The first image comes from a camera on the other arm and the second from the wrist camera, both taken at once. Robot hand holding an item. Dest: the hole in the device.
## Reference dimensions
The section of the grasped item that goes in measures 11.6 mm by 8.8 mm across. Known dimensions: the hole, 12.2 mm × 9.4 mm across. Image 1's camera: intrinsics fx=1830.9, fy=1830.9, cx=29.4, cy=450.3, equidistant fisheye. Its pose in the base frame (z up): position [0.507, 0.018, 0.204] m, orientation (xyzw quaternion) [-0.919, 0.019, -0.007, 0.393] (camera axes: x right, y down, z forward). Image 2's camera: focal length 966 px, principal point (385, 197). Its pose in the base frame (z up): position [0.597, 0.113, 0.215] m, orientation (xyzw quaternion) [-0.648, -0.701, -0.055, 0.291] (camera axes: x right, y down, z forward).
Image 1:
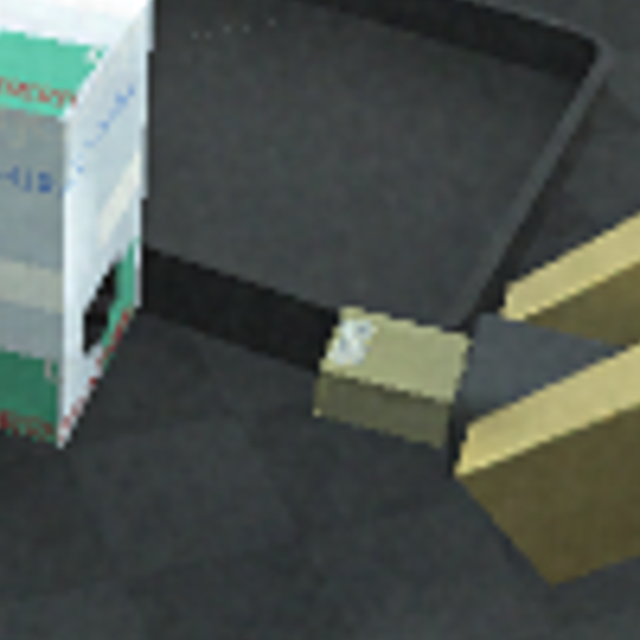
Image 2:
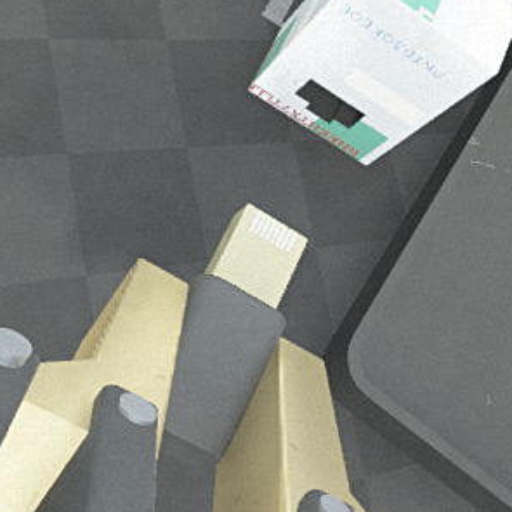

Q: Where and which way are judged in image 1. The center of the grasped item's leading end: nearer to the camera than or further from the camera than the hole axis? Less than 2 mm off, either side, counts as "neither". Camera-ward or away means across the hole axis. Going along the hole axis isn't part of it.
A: neither
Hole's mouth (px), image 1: (101, 304)
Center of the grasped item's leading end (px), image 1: (329, 359)
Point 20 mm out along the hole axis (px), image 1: (269, 345)
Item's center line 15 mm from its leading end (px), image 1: (459, 392)
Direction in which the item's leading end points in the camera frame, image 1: [-0.93, -0.25, 0.26]
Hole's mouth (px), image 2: (330, 104)
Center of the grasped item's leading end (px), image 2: (271, 226)
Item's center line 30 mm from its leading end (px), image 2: (192, 387)
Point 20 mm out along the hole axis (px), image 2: (287, 192)
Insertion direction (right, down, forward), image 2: [0.34, -0.80, 0.49]
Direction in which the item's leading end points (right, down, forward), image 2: [0.34, -0.80, 0.49]
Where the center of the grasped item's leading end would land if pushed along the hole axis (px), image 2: (330, 104)
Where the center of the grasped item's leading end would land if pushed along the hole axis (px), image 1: (101, 304)
